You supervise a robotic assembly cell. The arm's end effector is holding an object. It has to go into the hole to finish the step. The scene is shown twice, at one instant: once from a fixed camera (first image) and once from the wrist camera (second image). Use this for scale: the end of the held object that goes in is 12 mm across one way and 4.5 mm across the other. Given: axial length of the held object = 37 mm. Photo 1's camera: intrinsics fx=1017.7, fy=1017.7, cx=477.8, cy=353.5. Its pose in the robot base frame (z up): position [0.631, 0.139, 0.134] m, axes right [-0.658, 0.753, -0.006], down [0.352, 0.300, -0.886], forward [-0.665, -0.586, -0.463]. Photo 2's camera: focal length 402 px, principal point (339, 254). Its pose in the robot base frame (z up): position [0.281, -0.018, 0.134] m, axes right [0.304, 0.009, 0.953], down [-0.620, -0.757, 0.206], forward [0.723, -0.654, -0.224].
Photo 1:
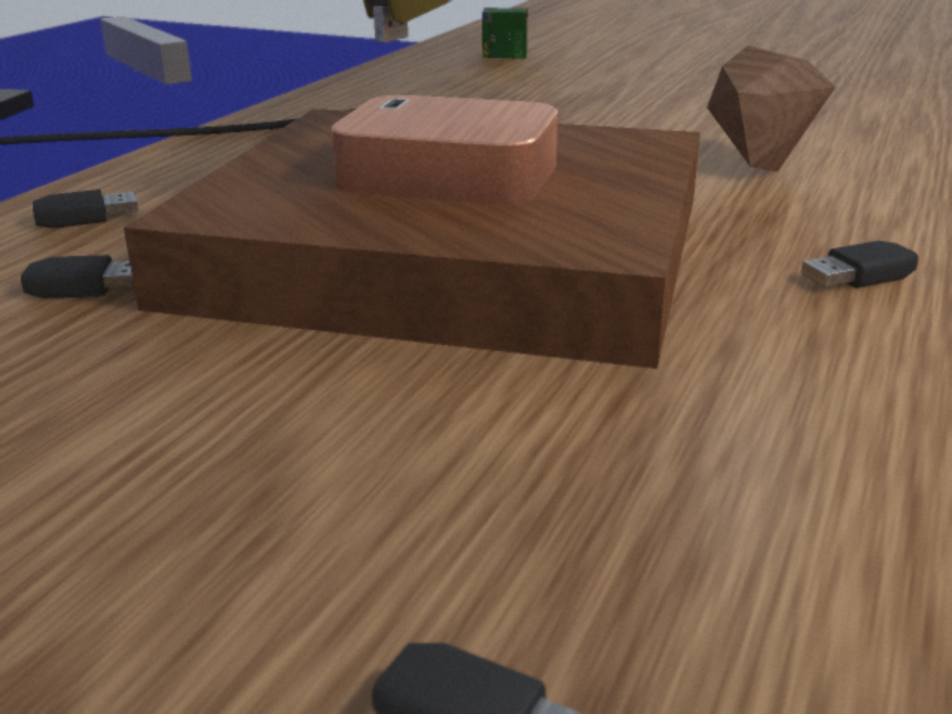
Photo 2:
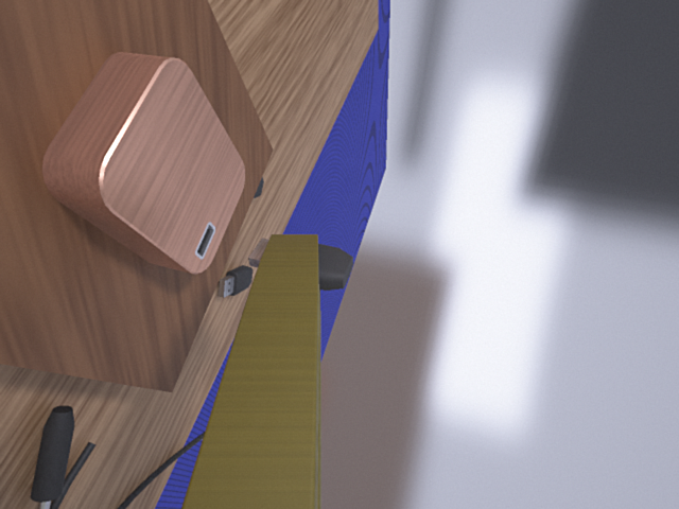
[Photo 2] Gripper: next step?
Roll the object 24.9 degrees anticlockwise, as seen from its back end. Then push it straight in.
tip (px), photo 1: (391, 39)
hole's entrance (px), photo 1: (394, 103)
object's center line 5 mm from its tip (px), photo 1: (391, 24)
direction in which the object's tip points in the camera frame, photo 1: [0.01, 0.89, 0.46]
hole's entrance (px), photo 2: (205, 240)
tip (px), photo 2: (255, 251)
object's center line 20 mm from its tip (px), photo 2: (304, 262)
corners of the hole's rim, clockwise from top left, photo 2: (209, 224), (214, 229), (202, 257), (196, 252)
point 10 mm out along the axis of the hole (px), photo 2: (228, 245)
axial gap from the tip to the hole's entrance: 21.9 mm
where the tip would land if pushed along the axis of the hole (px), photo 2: (205, 240)
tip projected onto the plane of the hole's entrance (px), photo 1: (394, 103)
